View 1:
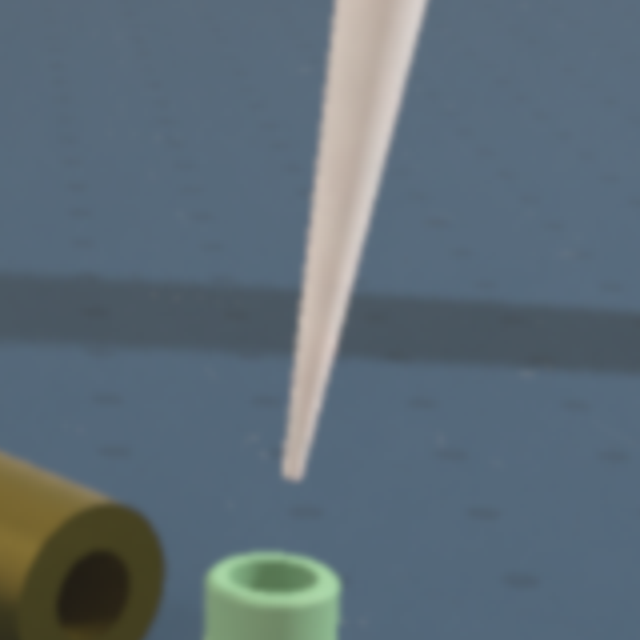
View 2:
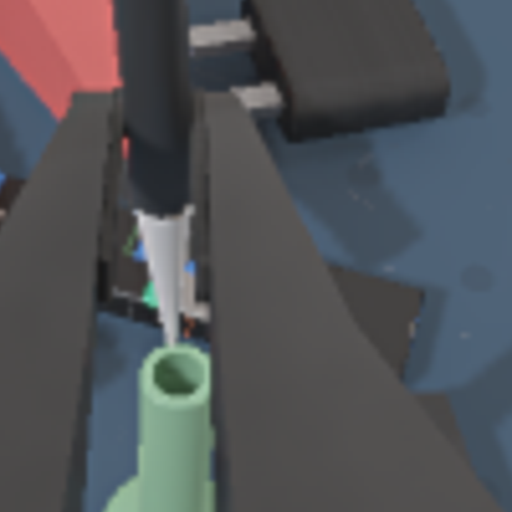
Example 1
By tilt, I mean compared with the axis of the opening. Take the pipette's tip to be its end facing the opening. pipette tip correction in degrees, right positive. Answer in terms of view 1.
8
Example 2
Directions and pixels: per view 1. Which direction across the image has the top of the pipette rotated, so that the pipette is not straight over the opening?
Right
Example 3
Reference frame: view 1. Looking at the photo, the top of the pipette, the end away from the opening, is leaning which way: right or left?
right
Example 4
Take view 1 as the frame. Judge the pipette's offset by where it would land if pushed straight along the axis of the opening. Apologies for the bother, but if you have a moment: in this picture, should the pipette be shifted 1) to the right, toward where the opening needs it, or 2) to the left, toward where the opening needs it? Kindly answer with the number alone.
2
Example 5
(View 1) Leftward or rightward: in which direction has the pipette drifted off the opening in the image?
Rightward
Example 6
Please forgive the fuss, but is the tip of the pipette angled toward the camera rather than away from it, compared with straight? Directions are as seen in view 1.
Yes
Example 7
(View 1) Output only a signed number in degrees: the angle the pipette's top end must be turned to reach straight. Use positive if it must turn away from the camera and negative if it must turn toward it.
-7
